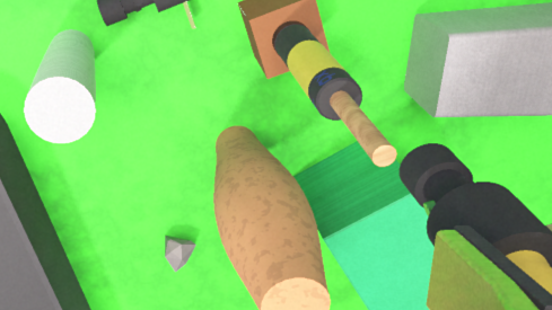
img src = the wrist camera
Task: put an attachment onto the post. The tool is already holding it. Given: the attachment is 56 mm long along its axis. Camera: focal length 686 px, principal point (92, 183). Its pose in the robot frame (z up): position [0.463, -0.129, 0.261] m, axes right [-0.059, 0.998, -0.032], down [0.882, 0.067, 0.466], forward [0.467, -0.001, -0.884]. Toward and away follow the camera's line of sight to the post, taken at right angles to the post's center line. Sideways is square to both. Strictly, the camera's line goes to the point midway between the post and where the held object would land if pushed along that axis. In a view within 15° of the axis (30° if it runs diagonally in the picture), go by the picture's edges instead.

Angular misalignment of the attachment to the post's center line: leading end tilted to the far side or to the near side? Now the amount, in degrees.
near side, 1°
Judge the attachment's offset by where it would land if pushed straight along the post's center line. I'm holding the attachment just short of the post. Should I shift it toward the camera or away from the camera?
I should shift it away from the camera.
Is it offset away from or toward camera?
Toward
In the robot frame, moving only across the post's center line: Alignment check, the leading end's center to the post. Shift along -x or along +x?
+x
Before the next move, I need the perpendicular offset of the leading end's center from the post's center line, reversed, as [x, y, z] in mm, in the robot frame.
[6.0, -0.8, 0.0]
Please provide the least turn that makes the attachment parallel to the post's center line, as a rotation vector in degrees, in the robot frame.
[1, -1, 0]
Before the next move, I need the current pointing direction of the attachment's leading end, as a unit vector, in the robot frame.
[-0.03, -0.01, -1.00]
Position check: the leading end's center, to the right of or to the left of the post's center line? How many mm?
right, 4.9 mm
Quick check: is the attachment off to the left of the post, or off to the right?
It's off to the right.
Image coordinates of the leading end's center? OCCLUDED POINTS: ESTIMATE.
(426, 166)
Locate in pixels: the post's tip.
(384, 155)
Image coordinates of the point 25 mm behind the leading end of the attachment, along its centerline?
(486, 237)
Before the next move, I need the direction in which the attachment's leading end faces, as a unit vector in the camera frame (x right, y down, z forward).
[0.02, -0.49, 0.87]
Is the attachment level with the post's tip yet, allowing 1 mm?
no
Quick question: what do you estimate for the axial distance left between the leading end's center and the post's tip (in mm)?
17.3 mm
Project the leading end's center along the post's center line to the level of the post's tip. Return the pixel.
(394, 131)
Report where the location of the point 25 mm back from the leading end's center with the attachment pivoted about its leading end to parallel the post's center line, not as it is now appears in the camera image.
(486, 233)
